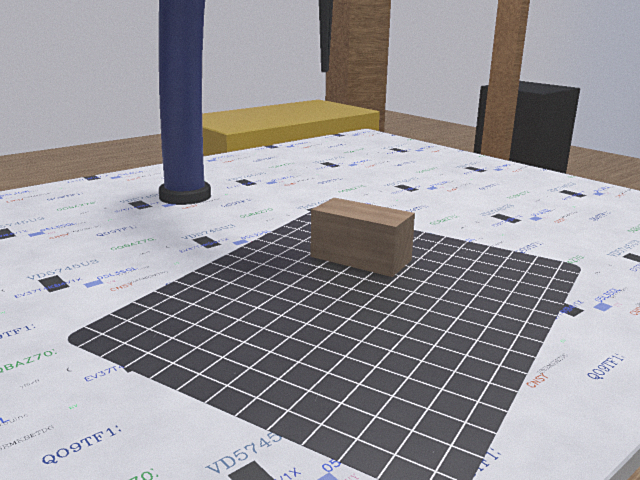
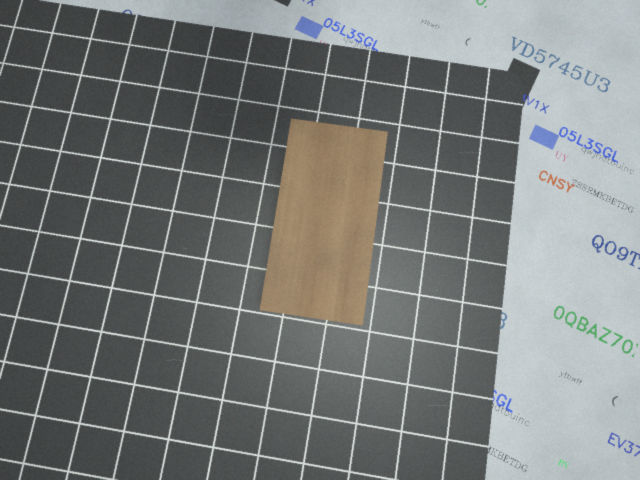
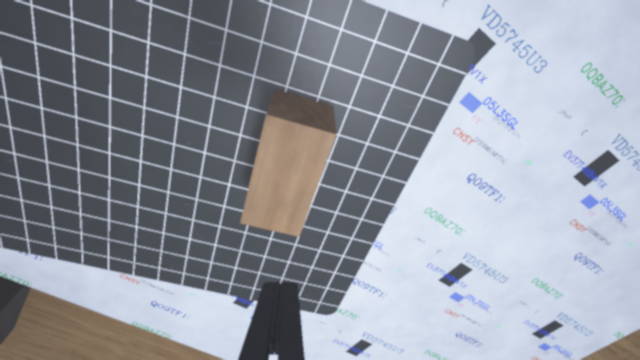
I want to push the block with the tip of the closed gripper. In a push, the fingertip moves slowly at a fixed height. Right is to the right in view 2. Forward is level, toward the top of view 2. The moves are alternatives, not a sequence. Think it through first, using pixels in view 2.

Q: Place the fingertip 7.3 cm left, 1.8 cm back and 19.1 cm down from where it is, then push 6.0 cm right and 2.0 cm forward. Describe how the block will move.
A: Center of mass: (325, 227)
Path: (227, 162) to (316, 134)
Looking along the push, its line passes 6.0 cm left of the center of mass.
Pushing on the left turns it clockwise.
Answer: It slides, and turns clockwise by about 20° (seen from above).

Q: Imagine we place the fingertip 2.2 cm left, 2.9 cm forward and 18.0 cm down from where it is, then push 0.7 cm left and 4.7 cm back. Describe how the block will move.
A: Center of mass: (325, 227)
Path: (302, 89) to (291, 156)
Looking along the push, its line passes 2.8 cm right of the center of mass.
Pushing on the right turns it counterclockwise.
Answer: It slides, and turns counterclockwise by about 10° (seen from above).
